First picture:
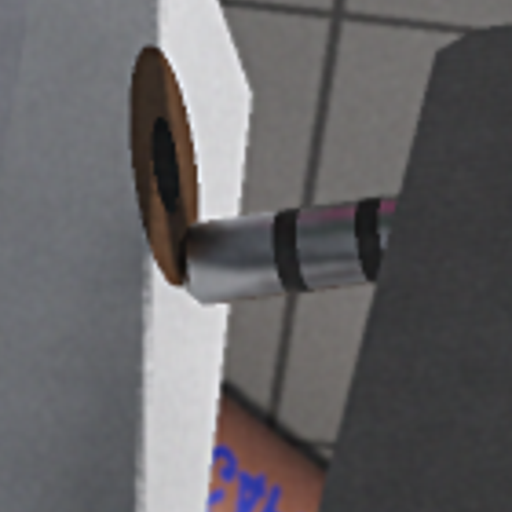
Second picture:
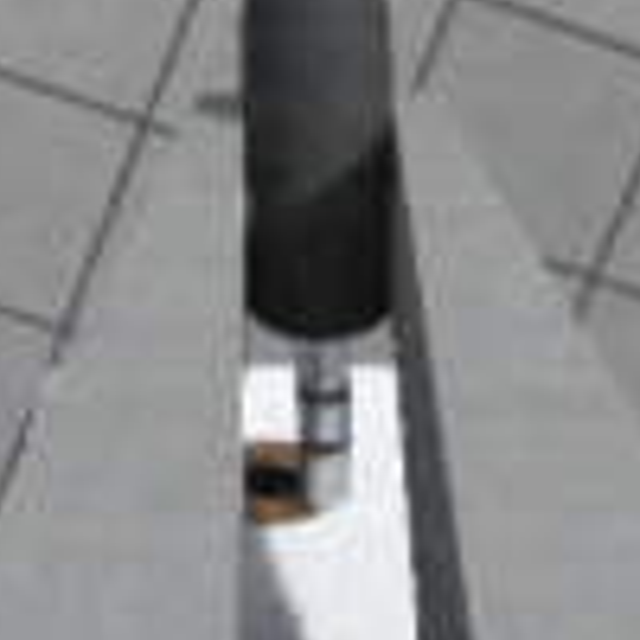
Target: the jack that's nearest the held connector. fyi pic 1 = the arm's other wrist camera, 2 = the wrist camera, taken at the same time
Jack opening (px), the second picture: (268, 481)
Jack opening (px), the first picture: (164, 165)
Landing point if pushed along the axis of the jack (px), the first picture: (183, 266)
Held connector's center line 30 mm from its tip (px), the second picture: (315, 66)
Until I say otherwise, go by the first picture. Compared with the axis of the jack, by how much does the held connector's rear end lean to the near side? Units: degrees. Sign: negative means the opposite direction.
+2
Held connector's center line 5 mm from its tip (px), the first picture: (303, 249)
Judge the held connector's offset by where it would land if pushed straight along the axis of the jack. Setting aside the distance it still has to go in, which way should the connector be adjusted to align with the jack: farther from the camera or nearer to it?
Nearer
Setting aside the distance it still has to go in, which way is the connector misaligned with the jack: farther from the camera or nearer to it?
Farther
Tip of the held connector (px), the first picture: (187, 265)
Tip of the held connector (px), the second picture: (325, 499)
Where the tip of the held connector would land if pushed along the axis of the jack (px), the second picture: (325, 502)
